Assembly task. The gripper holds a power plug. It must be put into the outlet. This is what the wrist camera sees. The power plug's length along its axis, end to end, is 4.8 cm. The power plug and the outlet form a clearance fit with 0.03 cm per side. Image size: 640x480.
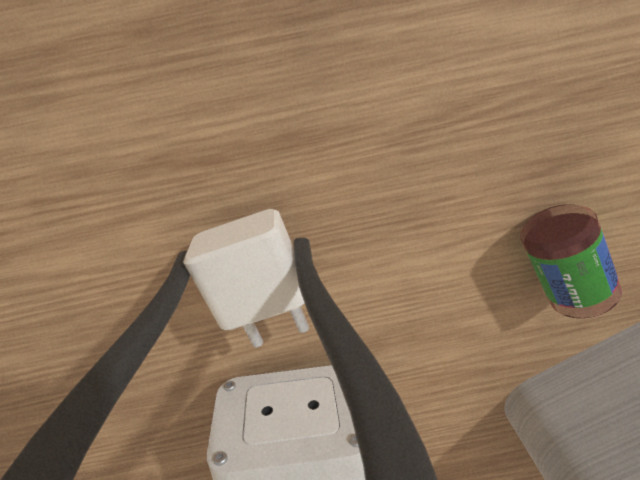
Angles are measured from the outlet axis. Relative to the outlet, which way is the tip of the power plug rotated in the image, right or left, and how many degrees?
Right, 13.4 degrees
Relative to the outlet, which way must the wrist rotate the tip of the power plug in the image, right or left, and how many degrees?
Left, 13.4 degrees
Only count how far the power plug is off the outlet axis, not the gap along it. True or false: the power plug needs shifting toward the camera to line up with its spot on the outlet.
True
